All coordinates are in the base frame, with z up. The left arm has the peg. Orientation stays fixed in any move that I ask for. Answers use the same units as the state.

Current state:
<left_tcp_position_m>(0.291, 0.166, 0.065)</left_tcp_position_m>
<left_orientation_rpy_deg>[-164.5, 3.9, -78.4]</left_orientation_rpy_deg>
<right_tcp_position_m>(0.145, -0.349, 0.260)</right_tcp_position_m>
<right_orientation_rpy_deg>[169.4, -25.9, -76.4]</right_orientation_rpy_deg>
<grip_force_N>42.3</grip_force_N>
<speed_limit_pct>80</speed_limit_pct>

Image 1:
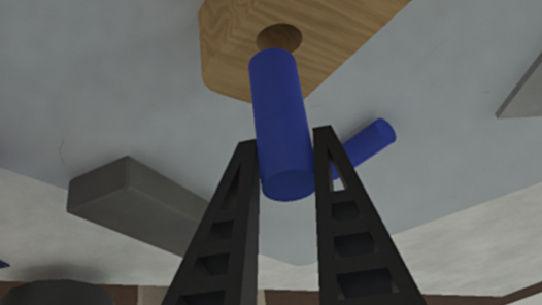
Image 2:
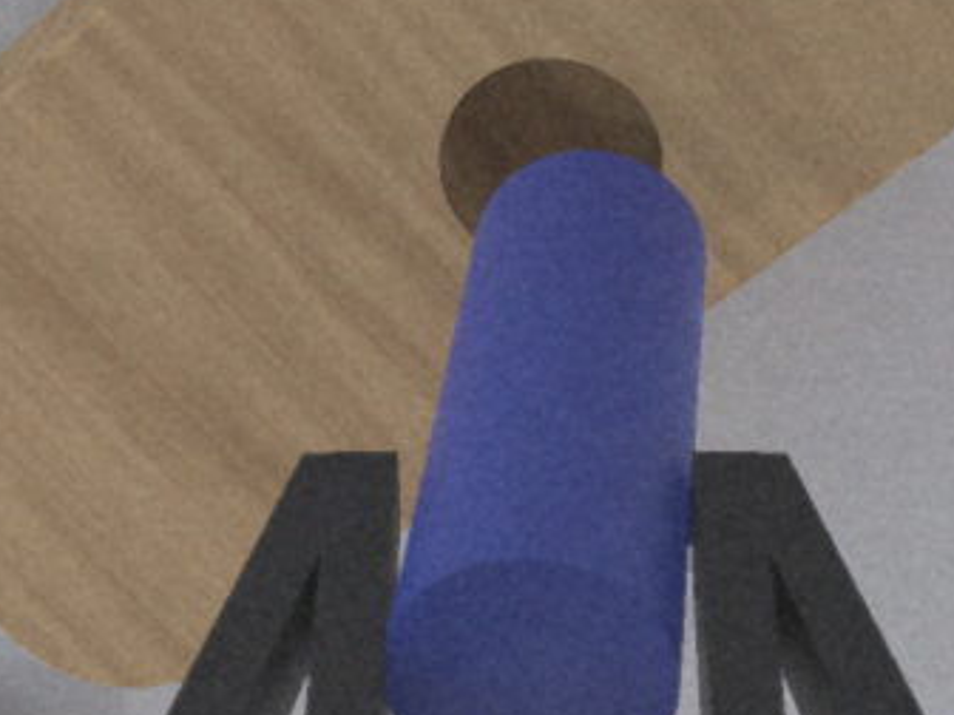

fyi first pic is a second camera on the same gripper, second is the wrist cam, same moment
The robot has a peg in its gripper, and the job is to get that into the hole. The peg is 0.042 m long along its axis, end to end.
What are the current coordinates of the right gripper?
(0.145, -0.349, 0.260)
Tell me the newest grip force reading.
42.3 N
